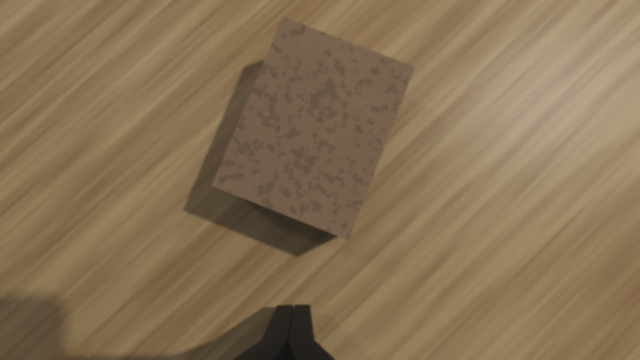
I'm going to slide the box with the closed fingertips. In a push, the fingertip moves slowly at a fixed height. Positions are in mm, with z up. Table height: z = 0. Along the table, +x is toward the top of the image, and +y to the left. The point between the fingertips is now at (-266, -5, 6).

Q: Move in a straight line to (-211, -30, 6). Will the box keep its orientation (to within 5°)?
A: No.
